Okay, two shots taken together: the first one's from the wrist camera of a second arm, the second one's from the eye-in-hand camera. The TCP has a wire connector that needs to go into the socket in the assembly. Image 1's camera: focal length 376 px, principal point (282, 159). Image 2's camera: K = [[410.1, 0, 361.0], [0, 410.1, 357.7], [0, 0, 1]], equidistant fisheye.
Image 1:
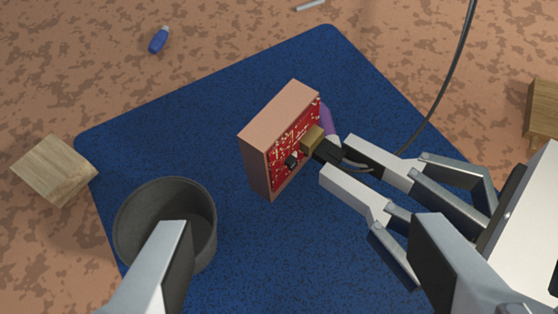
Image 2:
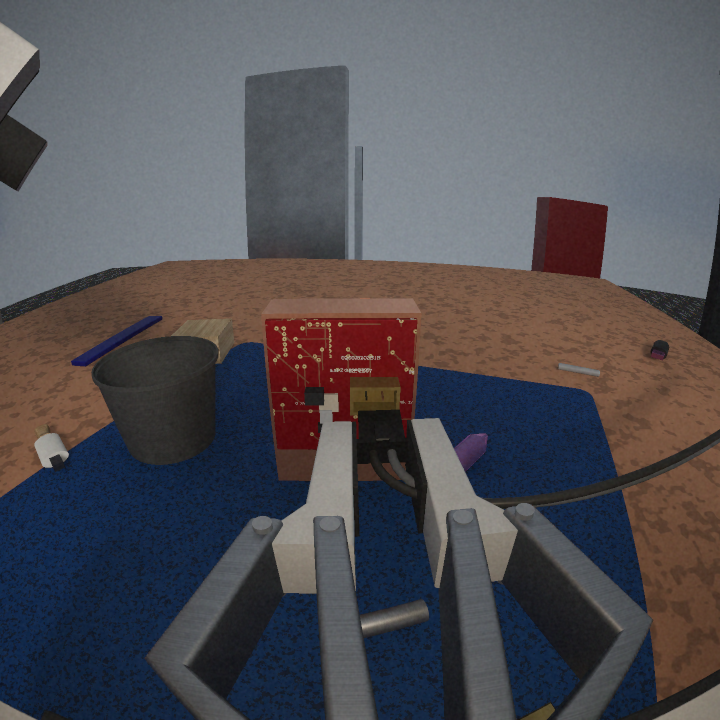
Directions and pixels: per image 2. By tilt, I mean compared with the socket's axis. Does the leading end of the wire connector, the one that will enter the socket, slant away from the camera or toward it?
toward
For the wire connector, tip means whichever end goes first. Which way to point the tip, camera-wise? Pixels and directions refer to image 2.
Away from the camera.
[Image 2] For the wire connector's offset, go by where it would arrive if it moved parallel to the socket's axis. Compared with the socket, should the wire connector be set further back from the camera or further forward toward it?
Further forward
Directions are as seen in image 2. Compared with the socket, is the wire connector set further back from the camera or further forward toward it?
Further back
